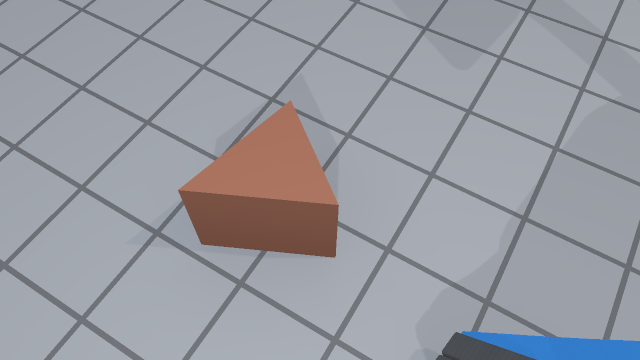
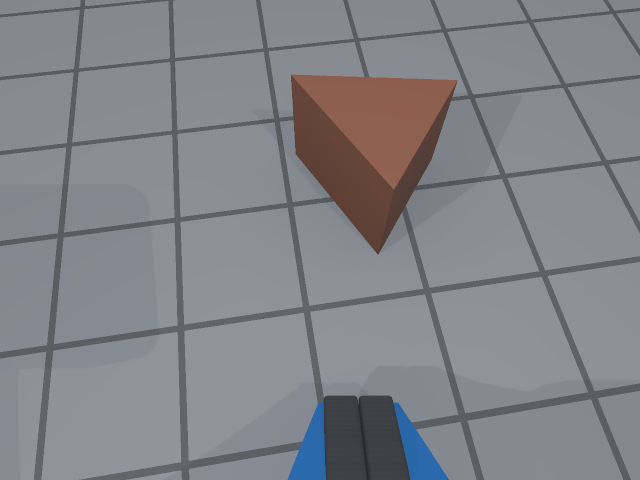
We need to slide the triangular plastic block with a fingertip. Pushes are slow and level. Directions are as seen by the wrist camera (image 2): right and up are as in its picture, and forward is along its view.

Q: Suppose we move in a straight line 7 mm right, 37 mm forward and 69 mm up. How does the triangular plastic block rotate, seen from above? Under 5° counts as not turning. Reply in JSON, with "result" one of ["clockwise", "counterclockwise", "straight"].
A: {"result": "counterclockwise"}

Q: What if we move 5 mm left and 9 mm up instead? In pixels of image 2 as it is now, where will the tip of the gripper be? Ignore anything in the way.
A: [337, 378]
